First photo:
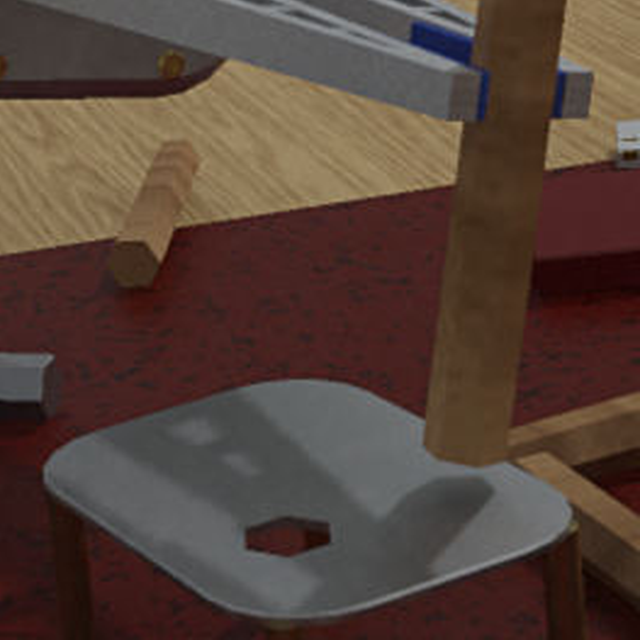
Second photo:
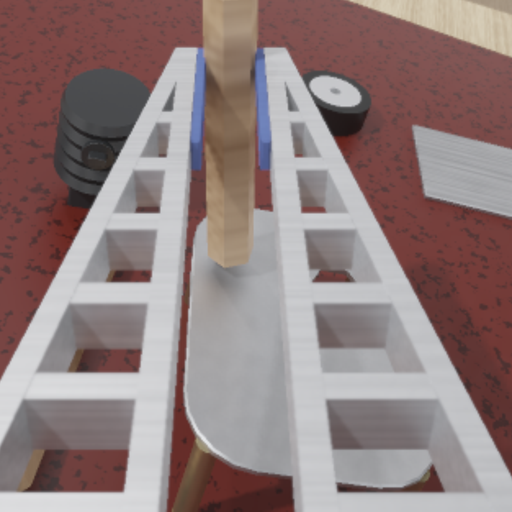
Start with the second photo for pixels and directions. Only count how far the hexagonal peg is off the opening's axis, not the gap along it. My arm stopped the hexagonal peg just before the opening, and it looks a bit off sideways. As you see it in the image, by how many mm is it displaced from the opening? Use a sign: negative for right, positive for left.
+26.4 mm
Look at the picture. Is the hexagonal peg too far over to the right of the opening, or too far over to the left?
left
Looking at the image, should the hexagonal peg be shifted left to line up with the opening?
No
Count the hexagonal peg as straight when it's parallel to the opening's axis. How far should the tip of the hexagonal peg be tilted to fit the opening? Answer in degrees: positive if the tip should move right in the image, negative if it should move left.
-13°
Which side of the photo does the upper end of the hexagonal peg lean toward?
The left.
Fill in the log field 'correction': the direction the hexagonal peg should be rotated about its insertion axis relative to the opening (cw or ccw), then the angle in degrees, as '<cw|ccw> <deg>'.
cw 16
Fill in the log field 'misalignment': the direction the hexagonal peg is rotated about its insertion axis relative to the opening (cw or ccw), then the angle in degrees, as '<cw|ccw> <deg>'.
ccw 16
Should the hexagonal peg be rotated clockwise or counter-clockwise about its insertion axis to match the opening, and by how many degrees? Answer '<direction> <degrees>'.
clockwise 16
